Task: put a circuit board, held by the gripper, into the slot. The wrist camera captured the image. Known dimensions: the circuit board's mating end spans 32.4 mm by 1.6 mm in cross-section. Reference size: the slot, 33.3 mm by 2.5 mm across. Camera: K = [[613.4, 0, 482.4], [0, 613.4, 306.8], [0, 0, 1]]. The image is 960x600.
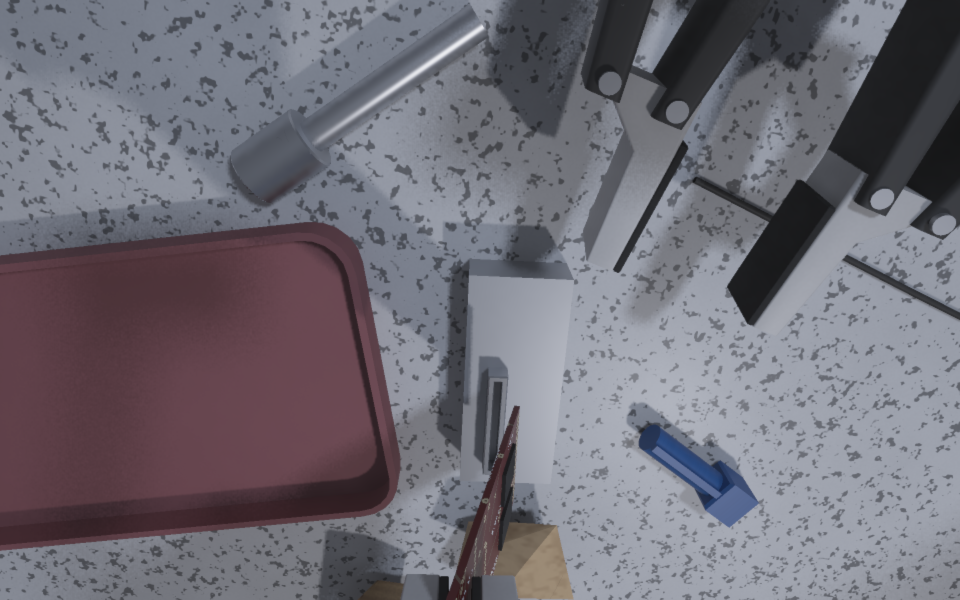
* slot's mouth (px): (495, 428)
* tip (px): (514, 454)
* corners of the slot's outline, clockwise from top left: (494, 382), (502, 382), (495, 471), (488, 471)
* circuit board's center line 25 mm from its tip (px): (496, 512)
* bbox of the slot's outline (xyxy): [488, 382, 502, 471]
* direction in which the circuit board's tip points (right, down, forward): [0.22, -0.36, 0.91]
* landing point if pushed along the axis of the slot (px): (510, 417)
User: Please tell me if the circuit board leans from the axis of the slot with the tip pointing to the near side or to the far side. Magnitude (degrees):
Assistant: 2° to the far side
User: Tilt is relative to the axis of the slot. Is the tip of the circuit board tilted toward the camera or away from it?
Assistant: away
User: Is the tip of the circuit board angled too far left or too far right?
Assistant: Too far right
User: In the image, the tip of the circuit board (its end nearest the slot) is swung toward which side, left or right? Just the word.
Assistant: right
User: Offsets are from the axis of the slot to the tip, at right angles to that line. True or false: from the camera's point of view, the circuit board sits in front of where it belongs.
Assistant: True
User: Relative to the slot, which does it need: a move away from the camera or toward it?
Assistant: away
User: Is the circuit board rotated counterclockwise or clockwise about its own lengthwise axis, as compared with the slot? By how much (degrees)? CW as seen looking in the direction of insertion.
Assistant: 1° counterclockwise
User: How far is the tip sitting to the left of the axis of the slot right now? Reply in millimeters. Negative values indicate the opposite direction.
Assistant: -5
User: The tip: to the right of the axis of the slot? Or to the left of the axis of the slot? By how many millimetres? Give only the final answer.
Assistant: 5 mm right
